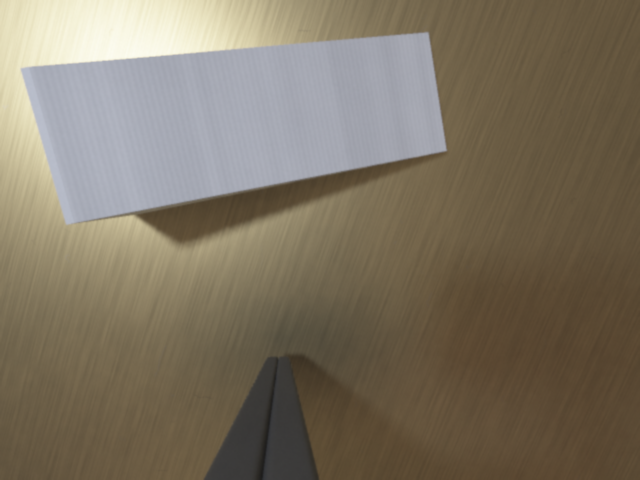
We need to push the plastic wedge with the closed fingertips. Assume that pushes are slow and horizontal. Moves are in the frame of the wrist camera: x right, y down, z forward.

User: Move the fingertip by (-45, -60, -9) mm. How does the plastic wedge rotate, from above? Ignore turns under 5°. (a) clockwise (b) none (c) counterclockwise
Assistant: a

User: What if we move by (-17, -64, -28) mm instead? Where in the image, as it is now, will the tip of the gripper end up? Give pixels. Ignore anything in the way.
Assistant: (196, 140)

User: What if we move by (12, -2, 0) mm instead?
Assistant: (317, 355)
